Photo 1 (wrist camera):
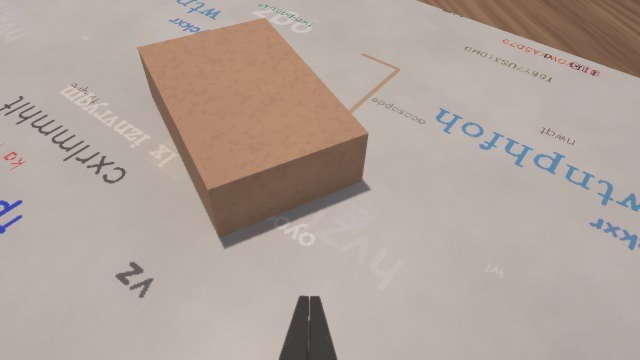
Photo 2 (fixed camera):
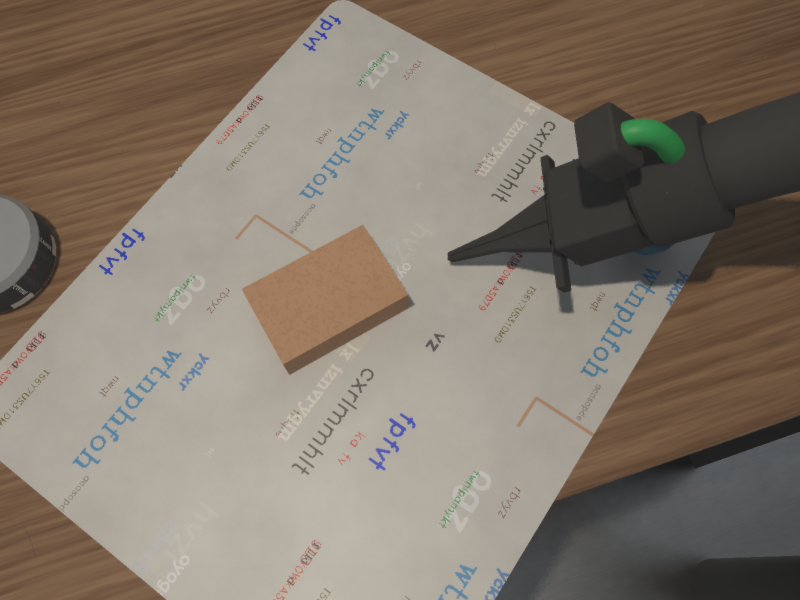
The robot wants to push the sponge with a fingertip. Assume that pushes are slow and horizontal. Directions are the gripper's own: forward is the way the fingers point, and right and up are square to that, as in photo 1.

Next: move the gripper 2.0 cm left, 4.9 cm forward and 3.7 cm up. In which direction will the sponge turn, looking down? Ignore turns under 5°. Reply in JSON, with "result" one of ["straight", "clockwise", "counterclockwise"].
{"result": "straight"}

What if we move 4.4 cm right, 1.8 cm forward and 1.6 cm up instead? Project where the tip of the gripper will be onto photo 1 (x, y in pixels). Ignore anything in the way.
(436, 238)

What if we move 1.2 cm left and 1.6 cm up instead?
(272, 254)

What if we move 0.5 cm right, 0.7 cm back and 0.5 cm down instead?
(325, 330)

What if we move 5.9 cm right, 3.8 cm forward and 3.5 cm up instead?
(466, 175)
